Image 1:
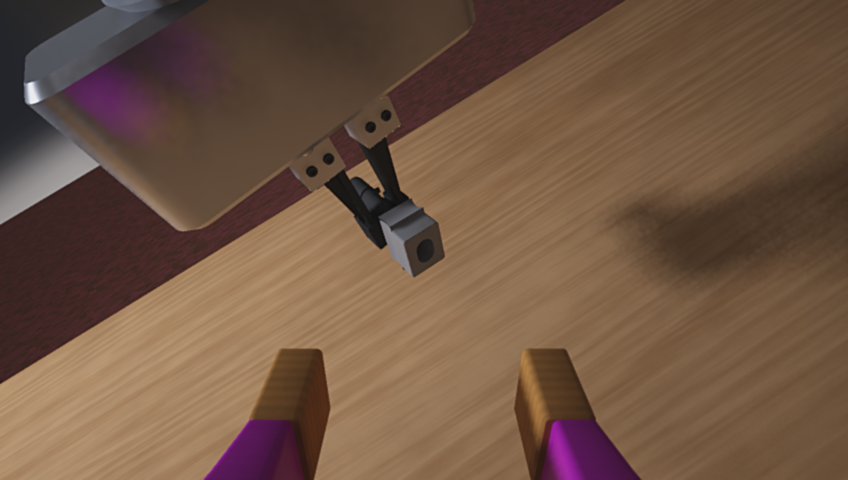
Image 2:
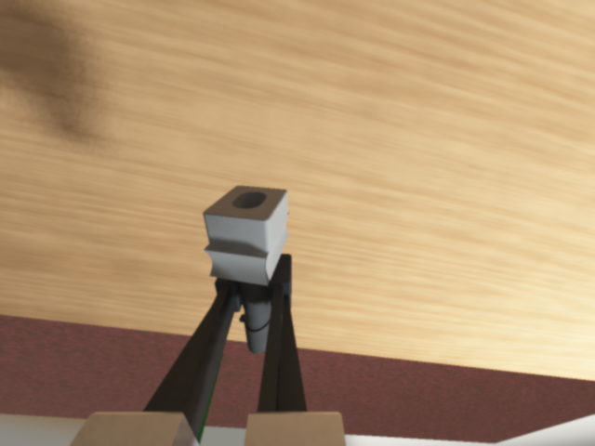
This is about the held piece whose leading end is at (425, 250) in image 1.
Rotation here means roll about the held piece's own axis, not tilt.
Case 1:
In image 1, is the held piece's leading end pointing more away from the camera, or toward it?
toward
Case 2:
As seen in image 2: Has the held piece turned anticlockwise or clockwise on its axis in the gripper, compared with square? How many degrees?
clockwise, 11°
